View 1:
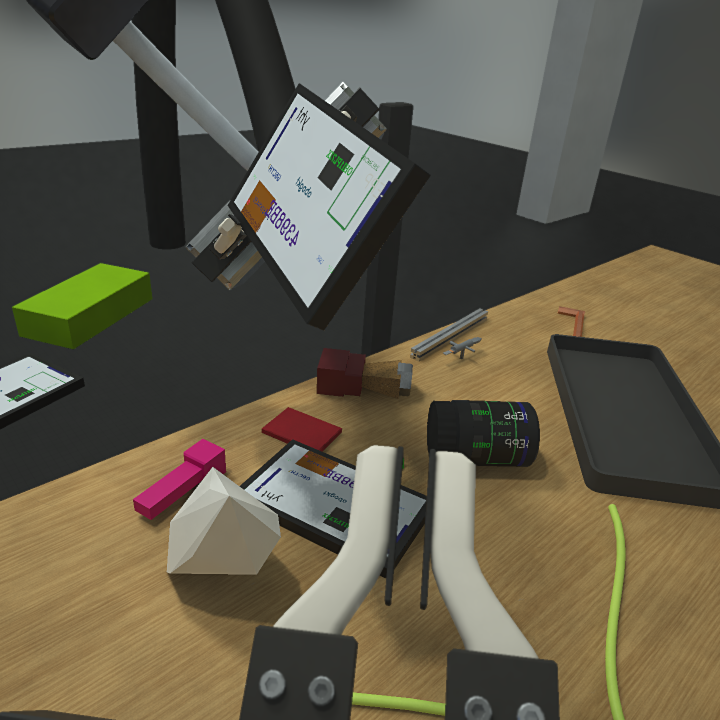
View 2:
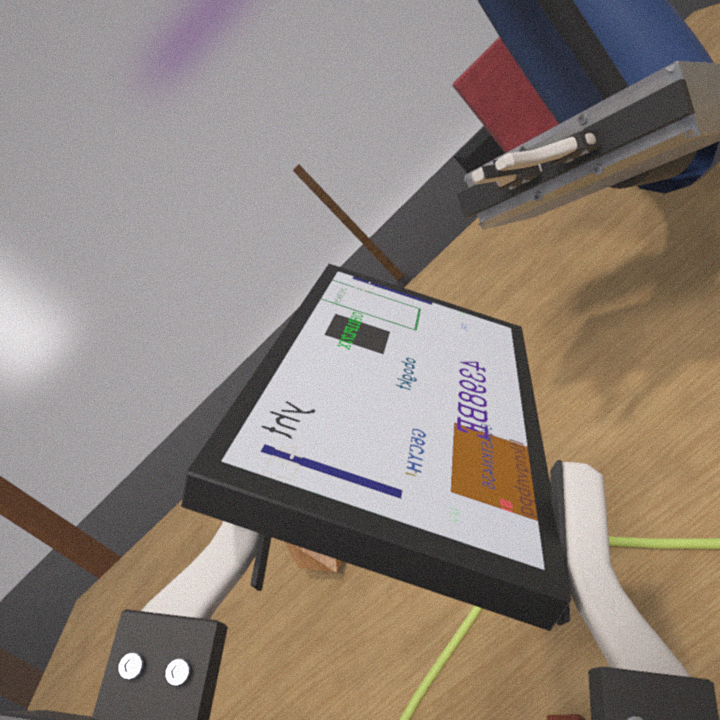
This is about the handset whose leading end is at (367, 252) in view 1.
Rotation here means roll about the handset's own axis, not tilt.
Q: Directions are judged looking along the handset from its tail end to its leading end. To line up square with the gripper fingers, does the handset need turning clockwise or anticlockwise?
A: anticlockwise
